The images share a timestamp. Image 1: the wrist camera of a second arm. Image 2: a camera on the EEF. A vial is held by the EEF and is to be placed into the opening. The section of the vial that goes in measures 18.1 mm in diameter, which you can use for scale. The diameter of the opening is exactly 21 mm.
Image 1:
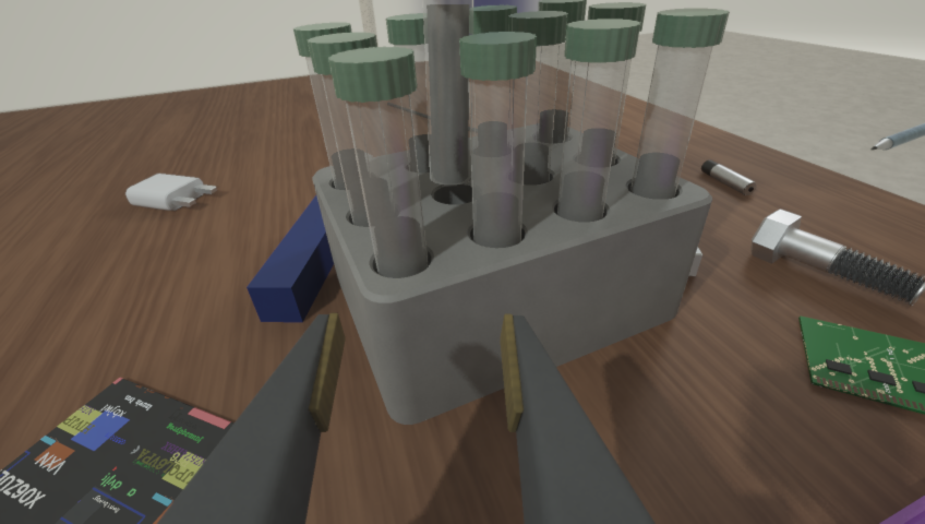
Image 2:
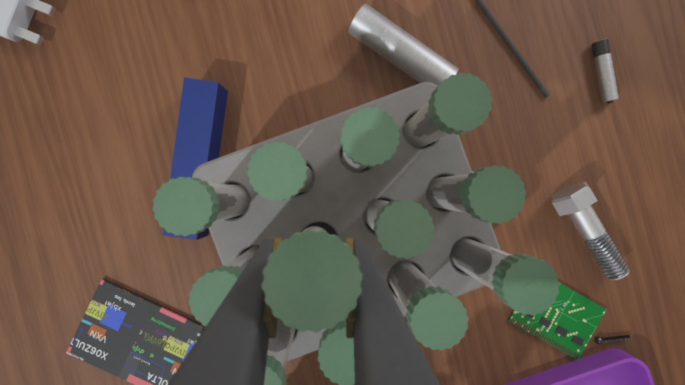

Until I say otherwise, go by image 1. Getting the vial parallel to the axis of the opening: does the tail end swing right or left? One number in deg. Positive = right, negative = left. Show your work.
Tip at [450, 179]
50 mm back along its center line: [448, 53]
If it were straight, that would be at [442, 55]
The difference has a component of 6.0 px right
At about 2.66 px/mm, that's 6.0 / 2.66 = 2.3 mm
Its tail end leans asin(2.3 / 50) = 3° that way, so its tip points left
So: -3
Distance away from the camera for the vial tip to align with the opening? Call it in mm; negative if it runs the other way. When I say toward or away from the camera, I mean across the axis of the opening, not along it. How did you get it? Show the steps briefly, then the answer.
Tip at [450, 179], opening at [456, 192]
Gap along the axis ≈ 6.5 mm
Pushed straight in, it lands at [451, 193]
Its miss has a component of 0.4 px toward the camera
Scale that way ≈ 1.0 px/mm
Offset = 0.4 / 1.0 = 0.4 mm
So: 0.4
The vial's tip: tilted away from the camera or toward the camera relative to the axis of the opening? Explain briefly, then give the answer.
If it were straight, the vial would be seen about 66° from end-on
It's seen about 70° from end-on
Its tail end leans 70 - 66 = 4° away from the camera, so its tip points toward the camera
So: Toward
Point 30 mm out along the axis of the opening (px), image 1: [452, 125]
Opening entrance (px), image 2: [319, 240]
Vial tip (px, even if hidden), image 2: [314, 242]
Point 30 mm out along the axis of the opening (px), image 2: [316, 249]
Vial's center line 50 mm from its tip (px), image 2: [314, 251]
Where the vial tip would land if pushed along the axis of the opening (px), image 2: [315, 241]
